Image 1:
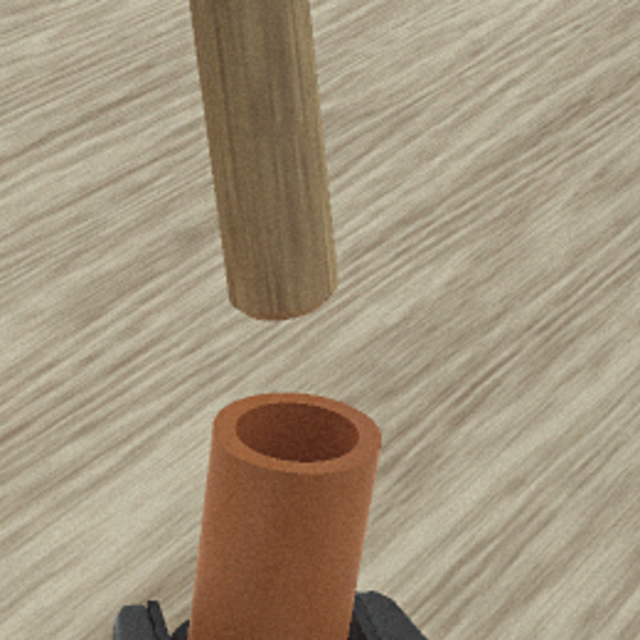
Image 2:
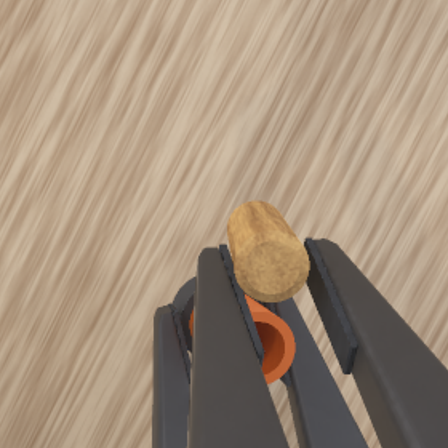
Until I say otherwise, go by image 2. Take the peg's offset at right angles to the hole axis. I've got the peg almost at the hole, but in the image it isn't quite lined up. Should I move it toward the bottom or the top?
bottom
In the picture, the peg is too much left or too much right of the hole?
Too much left
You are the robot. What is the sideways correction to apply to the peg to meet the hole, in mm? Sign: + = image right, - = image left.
+1.4 mm
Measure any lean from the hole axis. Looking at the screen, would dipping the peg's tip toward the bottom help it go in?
No
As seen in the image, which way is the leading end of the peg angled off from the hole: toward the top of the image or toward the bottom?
bottom
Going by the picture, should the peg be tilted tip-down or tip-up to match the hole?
tip-up
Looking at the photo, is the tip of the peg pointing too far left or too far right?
It's pointing too far right.
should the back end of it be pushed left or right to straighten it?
right
